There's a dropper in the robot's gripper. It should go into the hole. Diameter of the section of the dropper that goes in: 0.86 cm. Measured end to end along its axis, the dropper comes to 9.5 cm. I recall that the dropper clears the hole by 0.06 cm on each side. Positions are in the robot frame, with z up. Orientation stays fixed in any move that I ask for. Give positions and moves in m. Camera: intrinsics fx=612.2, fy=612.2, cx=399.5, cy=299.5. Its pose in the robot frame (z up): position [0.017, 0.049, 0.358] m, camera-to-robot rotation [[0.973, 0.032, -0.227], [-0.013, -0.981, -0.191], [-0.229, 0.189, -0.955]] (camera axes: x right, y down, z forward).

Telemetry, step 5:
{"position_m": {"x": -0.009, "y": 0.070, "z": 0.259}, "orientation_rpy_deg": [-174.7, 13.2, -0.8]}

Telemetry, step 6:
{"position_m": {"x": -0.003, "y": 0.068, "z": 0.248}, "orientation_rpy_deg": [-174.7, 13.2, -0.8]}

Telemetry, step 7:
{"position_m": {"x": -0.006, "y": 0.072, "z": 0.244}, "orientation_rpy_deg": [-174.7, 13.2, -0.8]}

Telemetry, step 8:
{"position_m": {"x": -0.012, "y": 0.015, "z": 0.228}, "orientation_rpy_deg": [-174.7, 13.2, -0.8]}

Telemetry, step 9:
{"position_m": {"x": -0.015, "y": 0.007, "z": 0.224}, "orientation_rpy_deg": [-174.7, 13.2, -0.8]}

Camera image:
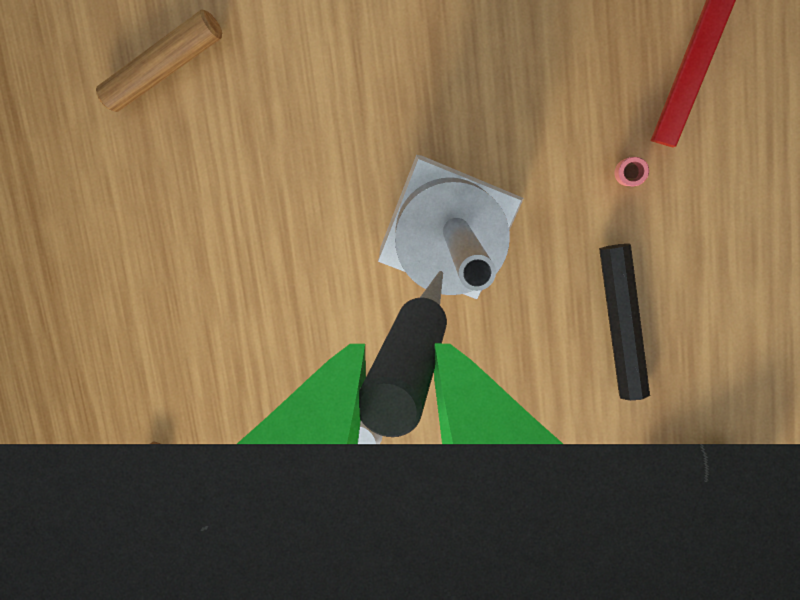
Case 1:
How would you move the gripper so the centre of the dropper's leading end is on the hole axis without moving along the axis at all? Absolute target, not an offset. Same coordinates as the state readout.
{"x": -0.002, "y": 0.006, "z": 0.221}
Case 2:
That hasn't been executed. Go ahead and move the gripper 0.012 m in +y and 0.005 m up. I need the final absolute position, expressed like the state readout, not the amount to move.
{"x": -0.015, "y": 0.019, "z": 0.229}
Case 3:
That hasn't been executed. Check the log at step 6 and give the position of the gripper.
{"x": -0.003, "y": 0.068, "z": 0.248}
